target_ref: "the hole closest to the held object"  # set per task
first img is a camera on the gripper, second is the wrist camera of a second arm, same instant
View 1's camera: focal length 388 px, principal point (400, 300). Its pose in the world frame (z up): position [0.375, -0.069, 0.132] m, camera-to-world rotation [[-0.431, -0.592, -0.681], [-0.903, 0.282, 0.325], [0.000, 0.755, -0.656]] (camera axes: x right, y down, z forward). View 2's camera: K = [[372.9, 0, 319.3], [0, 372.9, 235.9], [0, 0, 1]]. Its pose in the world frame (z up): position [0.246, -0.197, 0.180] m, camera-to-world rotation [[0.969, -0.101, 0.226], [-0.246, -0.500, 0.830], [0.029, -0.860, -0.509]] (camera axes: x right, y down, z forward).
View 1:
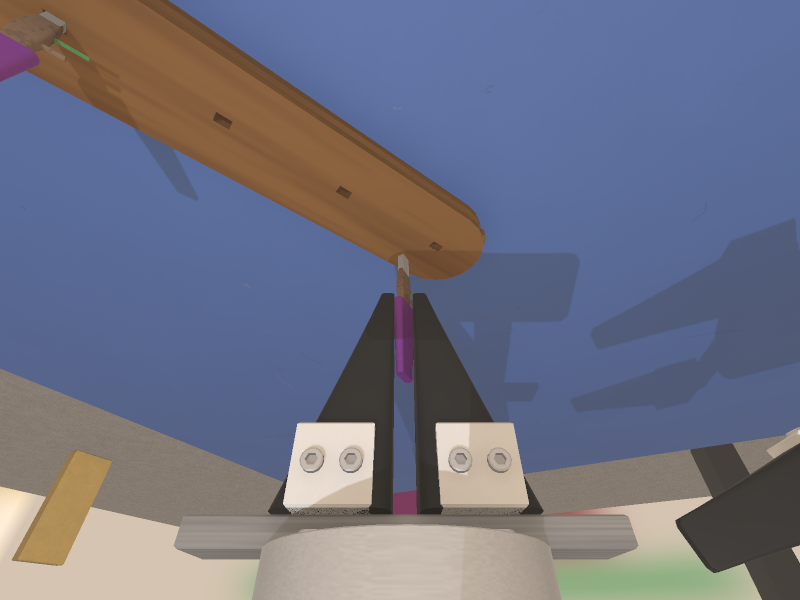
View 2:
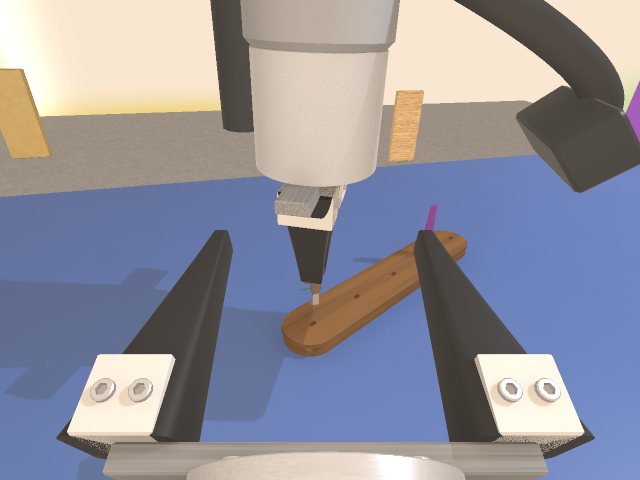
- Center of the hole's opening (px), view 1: (435, 246)
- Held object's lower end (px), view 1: (403, 258)
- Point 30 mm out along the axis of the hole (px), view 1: (441, 311)
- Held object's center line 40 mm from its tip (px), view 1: (404, 354)
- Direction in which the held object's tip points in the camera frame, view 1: [0.00, -0.75, 0.66]
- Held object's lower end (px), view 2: (315, 303)
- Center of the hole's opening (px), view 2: (312, 323)
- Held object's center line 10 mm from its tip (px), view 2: (315, 290)
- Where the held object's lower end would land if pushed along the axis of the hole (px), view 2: (315, 309)
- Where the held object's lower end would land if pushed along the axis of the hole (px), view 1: (403, 248)
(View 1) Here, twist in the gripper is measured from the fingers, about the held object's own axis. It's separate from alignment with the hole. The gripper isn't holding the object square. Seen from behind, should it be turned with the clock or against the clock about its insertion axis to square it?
It should be turned with the clock.
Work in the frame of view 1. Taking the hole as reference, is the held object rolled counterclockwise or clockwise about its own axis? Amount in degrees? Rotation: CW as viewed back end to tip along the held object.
Can't tell exactly from this view: probably between 37.0° clockwise and 8.0° clockwise. I'd look again from closer, or from another side.
